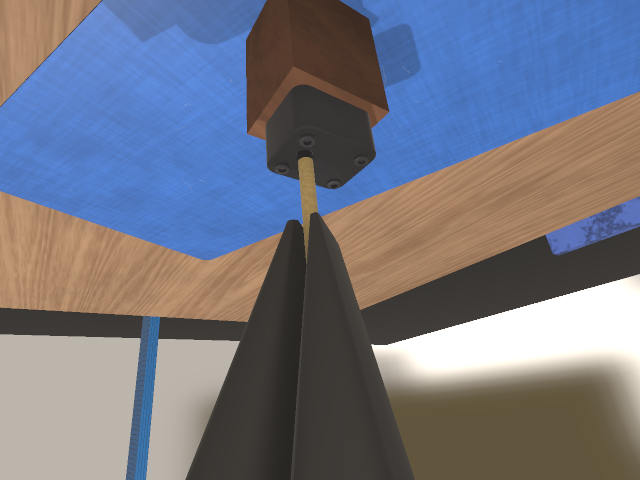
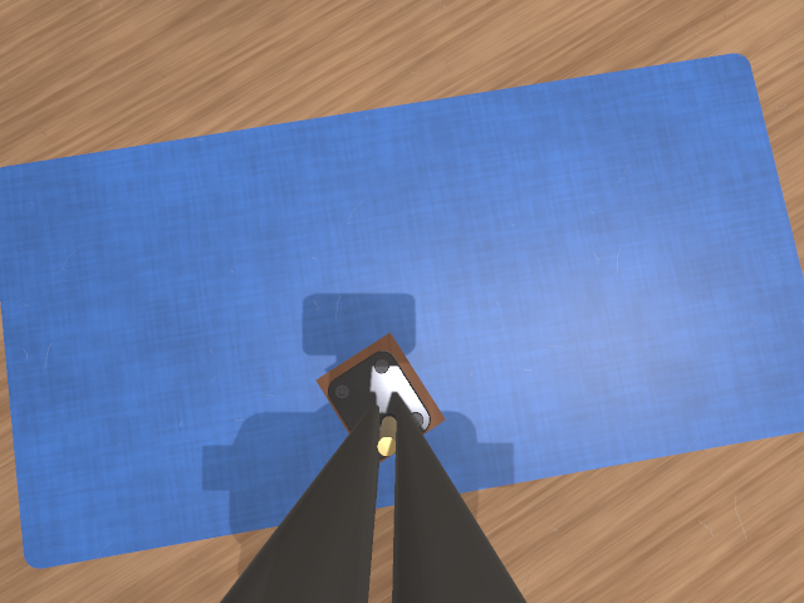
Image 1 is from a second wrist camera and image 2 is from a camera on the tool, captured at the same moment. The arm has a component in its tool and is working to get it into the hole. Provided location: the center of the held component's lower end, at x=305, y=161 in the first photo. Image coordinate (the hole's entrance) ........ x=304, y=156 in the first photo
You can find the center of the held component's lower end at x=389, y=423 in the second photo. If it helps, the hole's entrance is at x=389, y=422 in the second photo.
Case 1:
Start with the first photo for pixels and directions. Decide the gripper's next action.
It's lined up and straight, so guide it straight in.
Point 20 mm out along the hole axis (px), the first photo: x=309, y=205
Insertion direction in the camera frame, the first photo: [-0.09, -0.90, 0.42]
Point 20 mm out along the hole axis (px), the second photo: x=388, y=432
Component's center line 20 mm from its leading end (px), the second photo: x=388, y=433
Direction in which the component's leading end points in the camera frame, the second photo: [-0.01, 0.09, 1.00]
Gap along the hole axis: 2.3 mm
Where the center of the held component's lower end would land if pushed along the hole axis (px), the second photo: x=389, y=422
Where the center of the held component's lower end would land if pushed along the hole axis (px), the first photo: x=305, y=156
